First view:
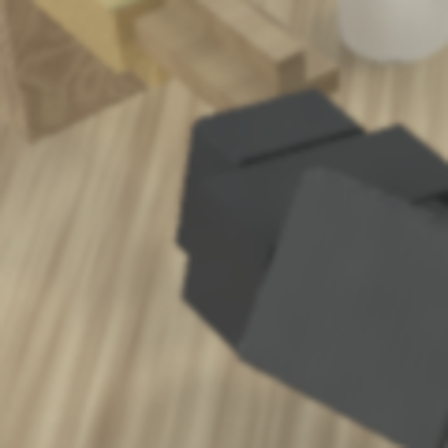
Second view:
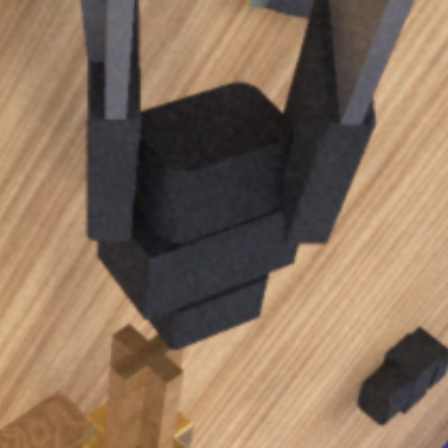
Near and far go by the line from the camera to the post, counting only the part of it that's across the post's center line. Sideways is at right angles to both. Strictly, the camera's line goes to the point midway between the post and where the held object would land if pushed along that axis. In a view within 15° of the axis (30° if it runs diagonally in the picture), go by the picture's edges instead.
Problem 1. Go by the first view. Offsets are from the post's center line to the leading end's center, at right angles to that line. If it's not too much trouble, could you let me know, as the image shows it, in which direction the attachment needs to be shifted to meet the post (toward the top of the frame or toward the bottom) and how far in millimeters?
Toward the top of the frame, 11.9 mm
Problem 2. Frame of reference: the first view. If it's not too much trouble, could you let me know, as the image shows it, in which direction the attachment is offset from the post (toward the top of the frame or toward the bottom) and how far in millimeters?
Toward the bottom of the frame, 11.9 mm
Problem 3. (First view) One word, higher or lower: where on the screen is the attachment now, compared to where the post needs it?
lower
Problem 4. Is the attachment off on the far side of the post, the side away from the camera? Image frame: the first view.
No
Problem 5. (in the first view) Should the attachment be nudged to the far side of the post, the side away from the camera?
Yes
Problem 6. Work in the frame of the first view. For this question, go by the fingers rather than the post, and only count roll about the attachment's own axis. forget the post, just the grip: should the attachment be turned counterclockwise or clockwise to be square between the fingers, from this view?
clockwise
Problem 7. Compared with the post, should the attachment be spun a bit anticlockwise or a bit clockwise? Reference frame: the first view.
anticlockwise
